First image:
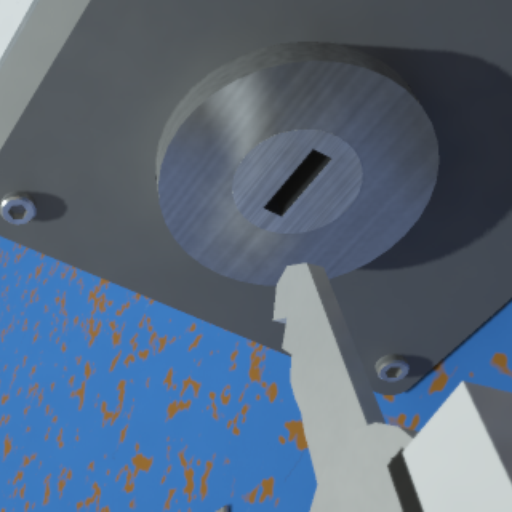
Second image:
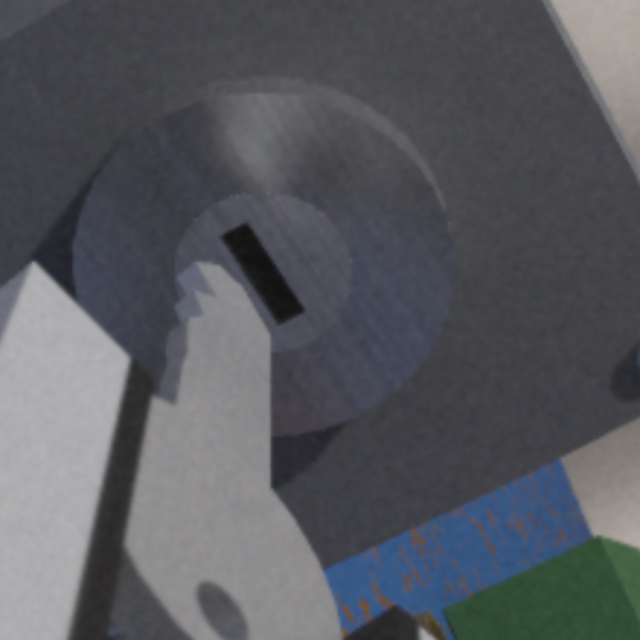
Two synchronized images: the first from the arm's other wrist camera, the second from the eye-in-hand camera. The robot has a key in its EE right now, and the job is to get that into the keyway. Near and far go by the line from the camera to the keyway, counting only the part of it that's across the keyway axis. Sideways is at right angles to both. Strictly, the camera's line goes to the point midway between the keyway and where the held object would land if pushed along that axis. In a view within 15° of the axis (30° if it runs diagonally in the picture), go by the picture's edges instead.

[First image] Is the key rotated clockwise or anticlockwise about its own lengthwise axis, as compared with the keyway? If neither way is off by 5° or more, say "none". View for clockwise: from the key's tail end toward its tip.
Anticlockwise

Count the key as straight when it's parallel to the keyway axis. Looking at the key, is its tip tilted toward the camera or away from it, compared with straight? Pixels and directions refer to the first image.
away

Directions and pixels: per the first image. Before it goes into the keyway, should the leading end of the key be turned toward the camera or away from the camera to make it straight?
toward

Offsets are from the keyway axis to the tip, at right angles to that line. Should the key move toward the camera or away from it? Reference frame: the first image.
toward

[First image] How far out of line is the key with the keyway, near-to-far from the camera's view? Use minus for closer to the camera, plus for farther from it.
+3.4 mm

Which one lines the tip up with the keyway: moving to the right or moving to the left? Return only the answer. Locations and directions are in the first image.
Right

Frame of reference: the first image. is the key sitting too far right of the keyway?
no

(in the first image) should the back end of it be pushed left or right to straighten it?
left

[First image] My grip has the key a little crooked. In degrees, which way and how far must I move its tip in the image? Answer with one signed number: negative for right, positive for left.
-2°

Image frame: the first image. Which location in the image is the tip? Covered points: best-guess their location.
[290, 277]

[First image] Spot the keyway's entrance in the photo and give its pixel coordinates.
[297, 183]

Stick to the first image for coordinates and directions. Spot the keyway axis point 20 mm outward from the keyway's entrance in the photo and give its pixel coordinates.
[341, 310]

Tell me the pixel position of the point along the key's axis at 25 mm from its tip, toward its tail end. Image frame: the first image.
[359, 482]

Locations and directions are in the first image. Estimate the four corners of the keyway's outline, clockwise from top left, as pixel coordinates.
[313, 148], [332, 158], [281, 216], [263, 207]

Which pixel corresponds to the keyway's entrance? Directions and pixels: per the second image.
[263, 274]

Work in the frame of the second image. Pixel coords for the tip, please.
[222, 284]

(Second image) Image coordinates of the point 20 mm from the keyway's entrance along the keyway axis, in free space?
[254, 398]

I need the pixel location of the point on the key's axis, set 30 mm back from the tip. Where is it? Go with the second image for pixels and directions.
[207, 532]

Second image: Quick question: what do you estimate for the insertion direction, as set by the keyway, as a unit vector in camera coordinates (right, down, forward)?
[-0.02, -0.28, 0.96]

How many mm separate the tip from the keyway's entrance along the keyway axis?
10.6 mm

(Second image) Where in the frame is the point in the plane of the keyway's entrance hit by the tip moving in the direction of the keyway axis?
[229, 226]

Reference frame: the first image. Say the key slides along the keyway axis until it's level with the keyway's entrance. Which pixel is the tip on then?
[271, 214]

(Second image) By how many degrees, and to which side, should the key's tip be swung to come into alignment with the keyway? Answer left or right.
2 degrees, right

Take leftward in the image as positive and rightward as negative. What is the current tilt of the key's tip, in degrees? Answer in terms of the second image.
2°
